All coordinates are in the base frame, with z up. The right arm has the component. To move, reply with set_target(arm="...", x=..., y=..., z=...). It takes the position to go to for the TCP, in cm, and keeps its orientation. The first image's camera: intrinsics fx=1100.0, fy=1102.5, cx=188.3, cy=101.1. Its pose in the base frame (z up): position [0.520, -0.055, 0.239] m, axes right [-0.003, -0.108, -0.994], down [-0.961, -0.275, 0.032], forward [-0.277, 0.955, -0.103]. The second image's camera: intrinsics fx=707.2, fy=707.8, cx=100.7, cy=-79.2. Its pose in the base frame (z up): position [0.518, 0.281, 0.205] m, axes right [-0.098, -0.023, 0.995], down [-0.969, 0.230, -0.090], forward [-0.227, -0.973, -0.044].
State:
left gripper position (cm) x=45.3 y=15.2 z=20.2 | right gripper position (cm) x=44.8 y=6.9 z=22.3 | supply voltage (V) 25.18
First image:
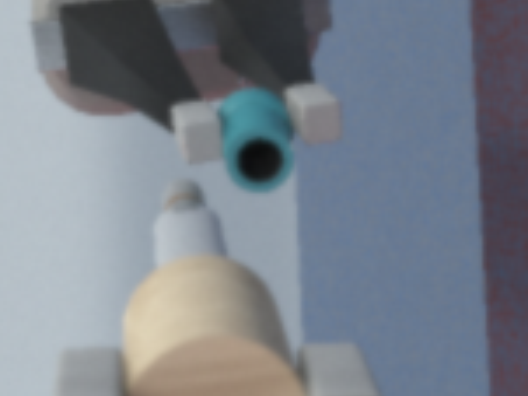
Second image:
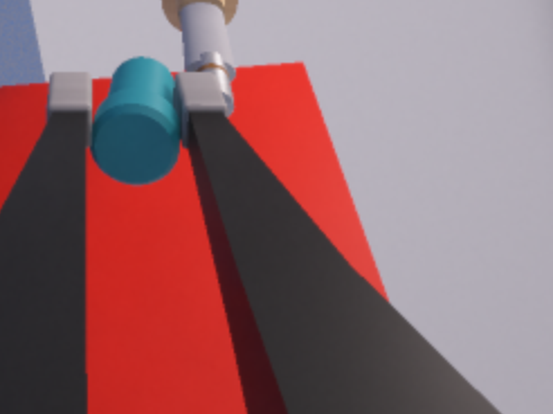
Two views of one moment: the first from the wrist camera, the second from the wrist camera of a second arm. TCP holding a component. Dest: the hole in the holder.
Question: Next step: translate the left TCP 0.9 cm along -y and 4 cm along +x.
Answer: set_target(arm="left", x=49.3, y=14.3, z=20.2)

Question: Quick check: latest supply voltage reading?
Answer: 25.18 V

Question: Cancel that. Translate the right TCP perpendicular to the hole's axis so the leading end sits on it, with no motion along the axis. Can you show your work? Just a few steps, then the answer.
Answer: Now at x=44.8 y=6.9 z=22.3
Move by x=0.7 y=-0.2 z=-1.5
x: 44.8 + 0.7 = 45.5
y: 6.9 - 0.2 = 6.7
z: 22.3 - 1.5 = 20.8
Final answer: set_target(arm="right", x=45.5, y=6.7, z=20.8)
